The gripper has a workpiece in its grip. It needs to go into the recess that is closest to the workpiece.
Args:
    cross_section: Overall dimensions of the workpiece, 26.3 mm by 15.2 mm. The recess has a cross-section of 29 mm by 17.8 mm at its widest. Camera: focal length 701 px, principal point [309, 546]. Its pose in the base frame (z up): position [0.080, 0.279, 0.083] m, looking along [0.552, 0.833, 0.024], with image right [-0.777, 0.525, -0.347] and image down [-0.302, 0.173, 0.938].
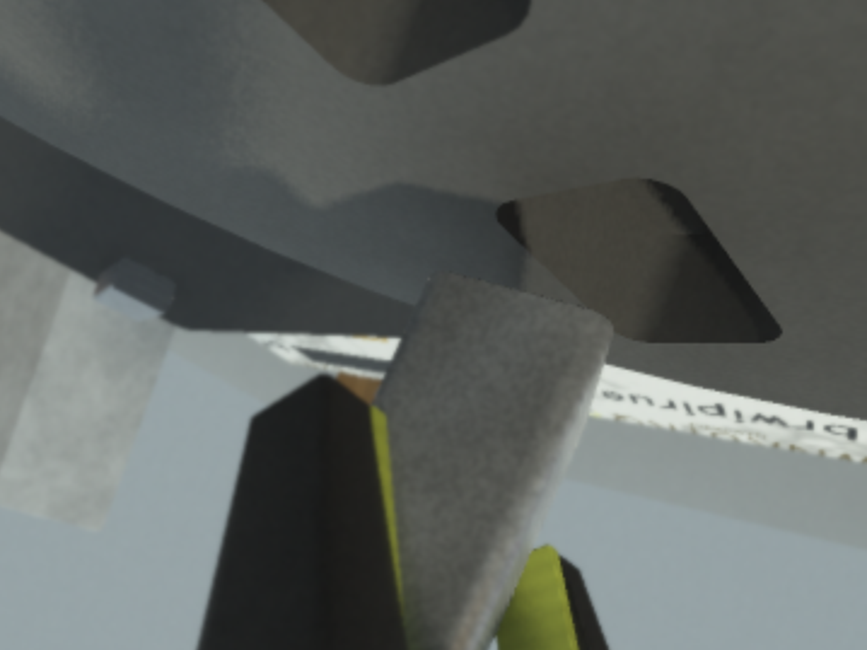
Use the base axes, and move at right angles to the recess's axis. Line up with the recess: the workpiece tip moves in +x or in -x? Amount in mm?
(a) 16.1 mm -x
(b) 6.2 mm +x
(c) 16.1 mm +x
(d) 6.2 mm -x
d
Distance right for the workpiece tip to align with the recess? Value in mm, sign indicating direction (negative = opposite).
8.0
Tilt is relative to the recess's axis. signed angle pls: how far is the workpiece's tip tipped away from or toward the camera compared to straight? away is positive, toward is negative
+6°
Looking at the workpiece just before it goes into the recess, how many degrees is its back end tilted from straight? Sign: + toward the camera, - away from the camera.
+6°
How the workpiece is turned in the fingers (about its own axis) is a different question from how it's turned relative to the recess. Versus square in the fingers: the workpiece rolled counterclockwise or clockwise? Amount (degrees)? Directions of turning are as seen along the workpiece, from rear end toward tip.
clockwise, 30°
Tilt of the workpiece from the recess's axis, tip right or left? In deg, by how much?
right, 3°
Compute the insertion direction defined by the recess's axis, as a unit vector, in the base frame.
[0.00, 0.00, -1.00]
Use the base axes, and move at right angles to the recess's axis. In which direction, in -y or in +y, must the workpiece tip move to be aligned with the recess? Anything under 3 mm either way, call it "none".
+y
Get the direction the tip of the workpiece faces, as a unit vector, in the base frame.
[-0.01, 0.11, -0.99]
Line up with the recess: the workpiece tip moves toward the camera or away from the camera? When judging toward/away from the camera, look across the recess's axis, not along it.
away
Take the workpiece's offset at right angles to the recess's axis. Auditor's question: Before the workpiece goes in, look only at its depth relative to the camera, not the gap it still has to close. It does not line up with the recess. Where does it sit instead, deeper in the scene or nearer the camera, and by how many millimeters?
Nearer the camera, 3.8 mm
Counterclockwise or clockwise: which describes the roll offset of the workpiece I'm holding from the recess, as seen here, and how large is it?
Clockwise, 33°.
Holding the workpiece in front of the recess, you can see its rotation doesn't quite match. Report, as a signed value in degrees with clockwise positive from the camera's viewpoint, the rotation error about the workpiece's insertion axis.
+33 degrees
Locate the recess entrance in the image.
[641, 277]
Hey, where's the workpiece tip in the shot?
[515, 363]
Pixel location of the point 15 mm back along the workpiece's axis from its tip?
[451, 508]
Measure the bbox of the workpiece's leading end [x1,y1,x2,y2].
[425, 264, 619, 436]
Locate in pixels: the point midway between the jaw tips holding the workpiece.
[443, 502]
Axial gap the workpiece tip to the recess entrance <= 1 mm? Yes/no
no
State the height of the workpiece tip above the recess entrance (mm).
12.4 mm
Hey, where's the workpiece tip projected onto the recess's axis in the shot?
[594, 399]
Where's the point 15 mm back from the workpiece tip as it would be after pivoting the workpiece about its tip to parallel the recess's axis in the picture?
[459, 513]
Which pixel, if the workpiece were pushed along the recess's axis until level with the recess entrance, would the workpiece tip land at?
[562, 237]
